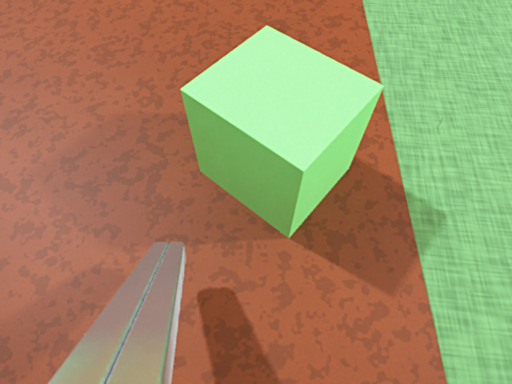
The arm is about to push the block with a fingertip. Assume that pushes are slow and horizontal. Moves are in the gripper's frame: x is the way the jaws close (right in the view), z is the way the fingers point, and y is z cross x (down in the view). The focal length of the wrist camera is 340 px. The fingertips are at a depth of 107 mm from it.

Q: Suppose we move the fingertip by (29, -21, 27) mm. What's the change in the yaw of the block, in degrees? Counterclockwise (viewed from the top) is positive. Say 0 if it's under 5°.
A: 0
